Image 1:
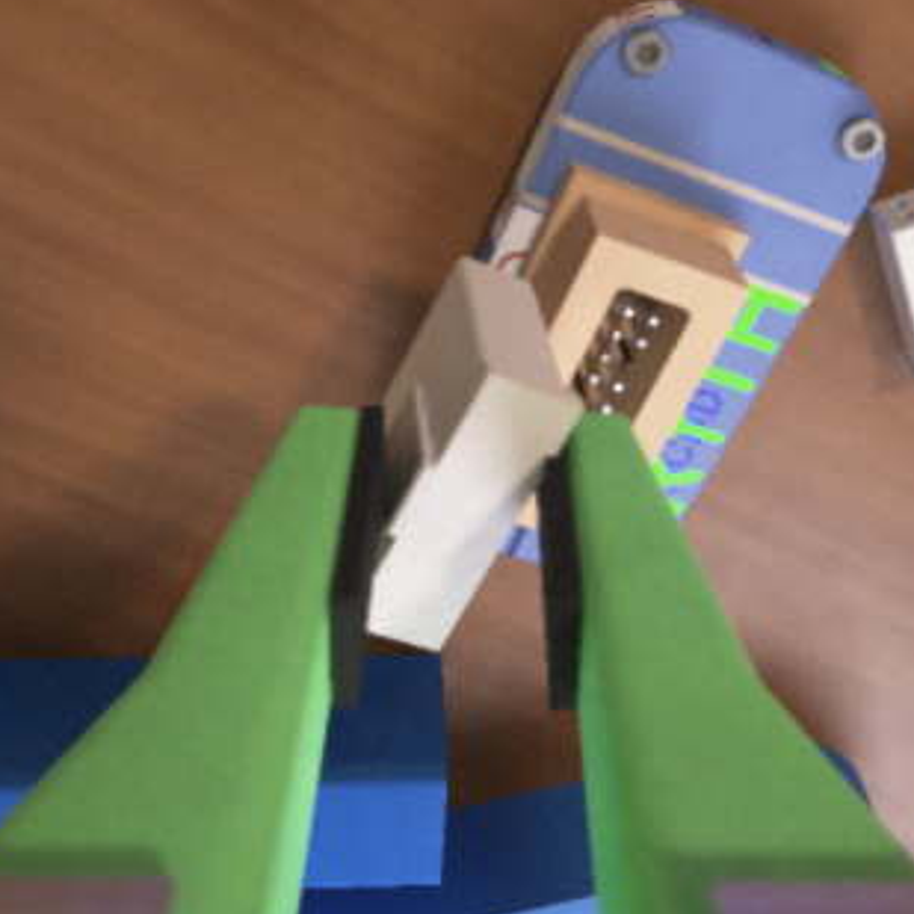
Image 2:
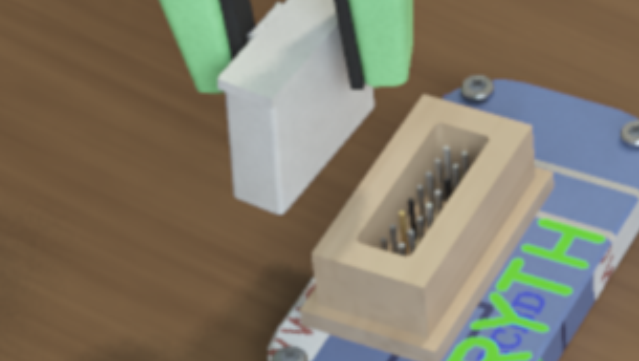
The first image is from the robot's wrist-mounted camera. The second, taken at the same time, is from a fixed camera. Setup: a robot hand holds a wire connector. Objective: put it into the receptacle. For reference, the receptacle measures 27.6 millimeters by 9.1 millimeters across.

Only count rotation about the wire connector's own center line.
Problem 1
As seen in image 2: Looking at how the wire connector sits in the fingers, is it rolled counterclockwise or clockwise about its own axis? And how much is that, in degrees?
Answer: Clockwise, 25°

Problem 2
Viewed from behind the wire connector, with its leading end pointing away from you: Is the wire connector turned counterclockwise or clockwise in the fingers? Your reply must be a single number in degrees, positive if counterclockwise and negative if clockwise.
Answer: -25

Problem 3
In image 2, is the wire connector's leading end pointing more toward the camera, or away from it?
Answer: Away

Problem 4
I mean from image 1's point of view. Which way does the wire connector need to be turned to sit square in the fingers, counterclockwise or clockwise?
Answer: Counterclockwise

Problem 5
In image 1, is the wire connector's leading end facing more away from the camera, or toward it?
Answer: Away

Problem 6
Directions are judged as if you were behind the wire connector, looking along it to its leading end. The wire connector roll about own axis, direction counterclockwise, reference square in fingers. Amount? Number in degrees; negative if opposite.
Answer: -25
